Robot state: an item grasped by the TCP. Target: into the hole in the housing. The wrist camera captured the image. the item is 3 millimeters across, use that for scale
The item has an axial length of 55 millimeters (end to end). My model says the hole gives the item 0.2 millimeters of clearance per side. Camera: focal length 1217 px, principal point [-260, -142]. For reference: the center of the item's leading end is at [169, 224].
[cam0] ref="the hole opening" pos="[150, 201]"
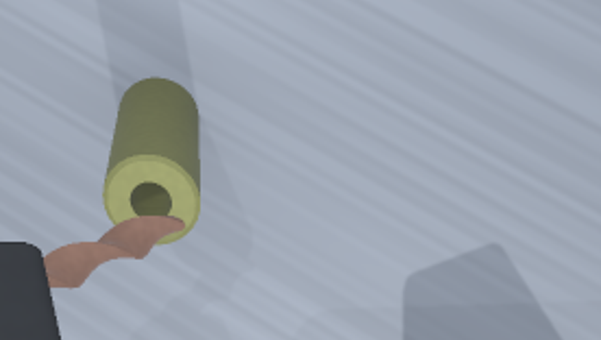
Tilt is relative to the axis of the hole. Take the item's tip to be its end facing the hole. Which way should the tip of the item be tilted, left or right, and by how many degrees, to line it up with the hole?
Left, 34 degrees

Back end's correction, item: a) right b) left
a

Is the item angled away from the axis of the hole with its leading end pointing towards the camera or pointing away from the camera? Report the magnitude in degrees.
towards, 3°

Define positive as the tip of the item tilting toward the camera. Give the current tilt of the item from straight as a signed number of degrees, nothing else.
3

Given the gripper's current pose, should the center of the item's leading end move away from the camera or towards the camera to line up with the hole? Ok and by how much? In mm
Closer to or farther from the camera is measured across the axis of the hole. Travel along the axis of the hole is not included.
away, 0.4 mm

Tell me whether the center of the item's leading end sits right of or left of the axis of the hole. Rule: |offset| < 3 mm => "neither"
neither

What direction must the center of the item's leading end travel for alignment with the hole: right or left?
left

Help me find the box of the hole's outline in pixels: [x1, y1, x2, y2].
[129, 182, 171, 220]

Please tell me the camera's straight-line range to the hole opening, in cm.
11.1 cm

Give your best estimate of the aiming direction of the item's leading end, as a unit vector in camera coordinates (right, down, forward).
[0.82, -0.09, 0.57]

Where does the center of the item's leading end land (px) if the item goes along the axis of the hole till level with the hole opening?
[170, 199]
